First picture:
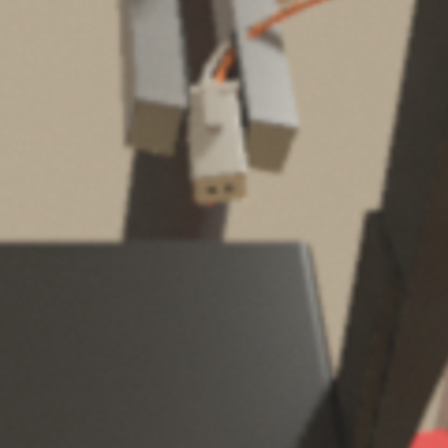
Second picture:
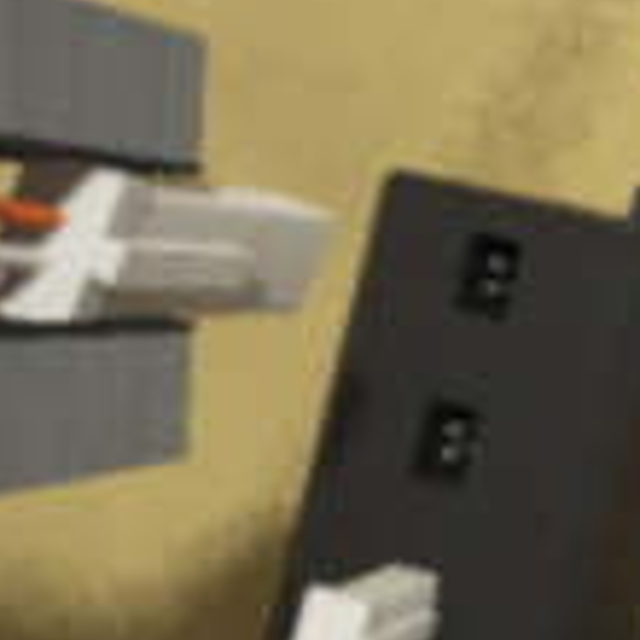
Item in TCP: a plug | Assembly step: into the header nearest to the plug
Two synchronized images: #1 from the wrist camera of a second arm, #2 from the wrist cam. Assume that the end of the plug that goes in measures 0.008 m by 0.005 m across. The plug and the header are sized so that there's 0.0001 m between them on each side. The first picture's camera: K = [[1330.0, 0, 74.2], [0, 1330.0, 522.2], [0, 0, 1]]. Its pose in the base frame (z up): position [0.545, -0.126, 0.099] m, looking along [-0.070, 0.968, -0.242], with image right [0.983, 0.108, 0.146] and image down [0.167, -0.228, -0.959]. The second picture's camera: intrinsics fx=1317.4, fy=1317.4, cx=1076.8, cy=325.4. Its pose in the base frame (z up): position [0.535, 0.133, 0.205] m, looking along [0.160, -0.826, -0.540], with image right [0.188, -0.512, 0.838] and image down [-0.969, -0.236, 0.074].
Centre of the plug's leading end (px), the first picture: (220,189)
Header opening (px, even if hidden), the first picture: (234,330)
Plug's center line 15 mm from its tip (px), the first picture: (214,132)
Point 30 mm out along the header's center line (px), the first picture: (218,195)
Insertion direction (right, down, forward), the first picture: [0.00, 0.76, -0.64]
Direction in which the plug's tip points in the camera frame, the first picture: [0.00, 0.76, -0.64]
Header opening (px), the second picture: (488,275)
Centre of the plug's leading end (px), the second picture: (287,254)
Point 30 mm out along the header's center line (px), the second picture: (332,269)
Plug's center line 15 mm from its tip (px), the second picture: (156,246)
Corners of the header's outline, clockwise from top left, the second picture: (472,229), (524,242), (503,322), (451,309)
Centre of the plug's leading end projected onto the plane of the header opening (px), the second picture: (474,264)
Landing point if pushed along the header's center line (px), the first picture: (238,338)

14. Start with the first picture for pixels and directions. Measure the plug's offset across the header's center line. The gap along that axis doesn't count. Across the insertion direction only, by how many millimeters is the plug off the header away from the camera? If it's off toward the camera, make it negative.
+1.7 mm

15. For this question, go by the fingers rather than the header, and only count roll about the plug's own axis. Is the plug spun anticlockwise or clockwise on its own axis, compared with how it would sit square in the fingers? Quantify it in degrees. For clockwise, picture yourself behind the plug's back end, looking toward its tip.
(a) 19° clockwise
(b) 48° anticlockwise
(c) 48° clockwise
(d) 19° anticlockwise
a

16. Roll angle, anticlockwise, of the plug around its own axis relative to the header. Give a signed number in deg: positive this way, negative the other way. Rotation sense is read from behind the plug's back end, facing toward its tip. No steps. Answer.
-8
